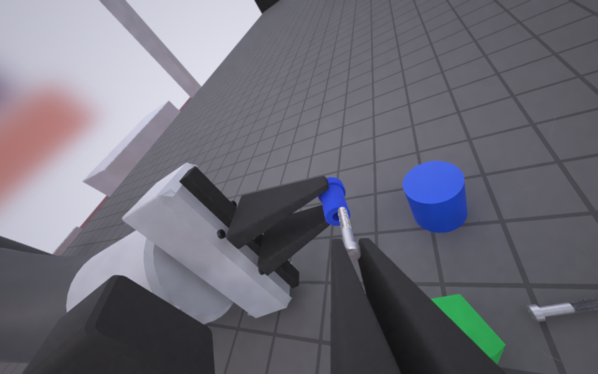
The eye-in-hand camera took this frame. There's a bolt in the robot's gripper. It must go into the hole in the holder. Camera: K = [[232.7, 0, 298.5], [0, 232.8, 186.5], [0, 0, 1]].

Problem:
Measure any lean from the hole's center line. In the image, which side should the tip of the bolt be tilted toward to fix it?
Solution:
Left
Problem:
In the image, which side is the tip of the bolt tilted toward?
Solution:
Right
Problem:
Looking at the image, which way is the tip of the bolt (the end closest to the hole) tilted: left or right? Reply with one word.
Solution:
right
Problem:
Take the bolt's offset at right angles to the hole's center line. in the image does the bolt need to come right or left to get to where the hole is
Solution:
left
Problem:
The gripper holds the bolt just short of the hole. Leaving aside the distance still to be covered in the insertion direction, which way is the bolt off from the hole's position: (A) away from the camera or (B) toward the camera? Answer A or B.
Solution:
B
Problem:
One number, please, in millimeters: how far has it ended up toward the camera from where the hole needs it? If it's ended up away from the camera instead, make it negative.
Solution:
+4.1 mm
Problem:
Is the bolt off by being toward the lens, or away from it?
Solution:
Toward the lens, 4.1 mm.
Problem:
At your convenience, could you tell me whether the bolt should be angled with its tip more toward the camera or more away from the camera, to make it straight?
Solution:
Toward
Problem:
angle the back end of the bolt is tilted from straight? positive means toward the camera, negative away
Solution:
+7°
